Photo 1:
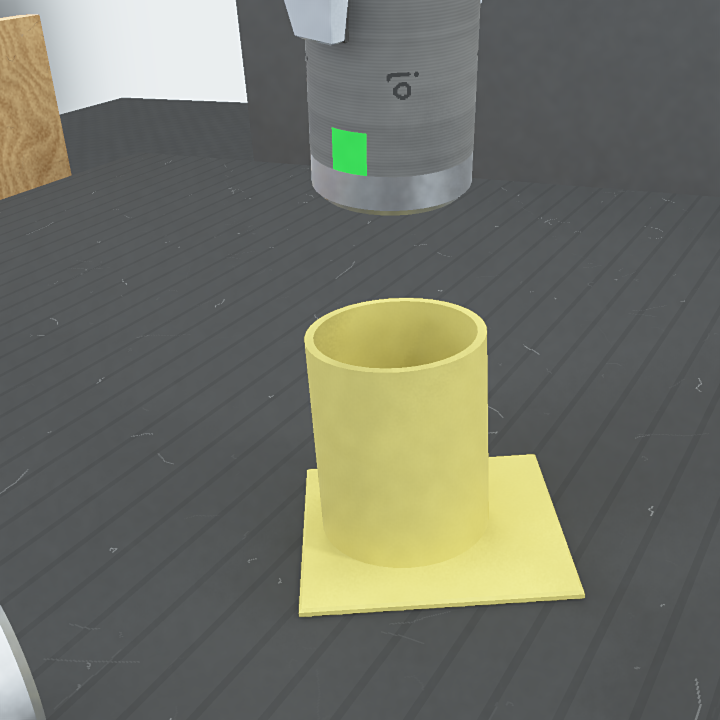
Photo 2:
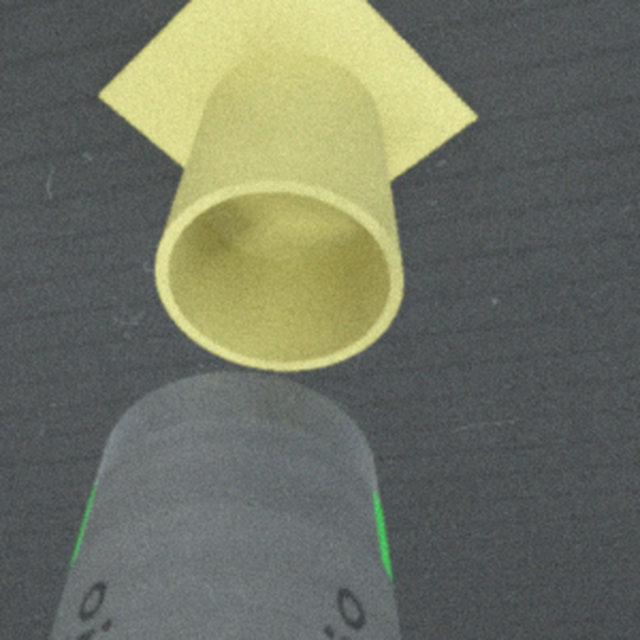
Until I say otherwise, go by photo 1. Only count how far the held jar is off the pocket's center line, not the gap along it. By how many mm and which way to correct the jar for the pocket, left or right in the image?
1 mm left
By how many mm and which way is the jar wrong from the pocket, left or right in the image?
1 mm right
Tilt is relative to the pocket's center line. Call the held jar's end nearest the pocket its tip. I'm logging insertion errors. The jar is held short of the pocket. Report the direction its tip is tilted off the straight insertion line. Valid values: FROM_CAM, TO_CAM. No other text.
FROM_CAM
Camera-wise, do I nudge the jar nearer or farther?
nearer
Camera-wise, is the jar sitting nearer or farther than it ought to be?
farther
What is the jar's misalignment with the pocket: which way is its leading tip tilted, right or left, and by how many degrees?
Left, 3 degrees
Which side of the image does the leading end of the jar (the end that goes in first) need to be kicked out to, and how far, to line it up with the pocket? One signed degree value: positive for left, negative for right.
-3°
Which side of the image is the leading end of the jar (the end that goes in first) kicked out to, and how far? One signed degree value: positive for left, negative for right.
3°
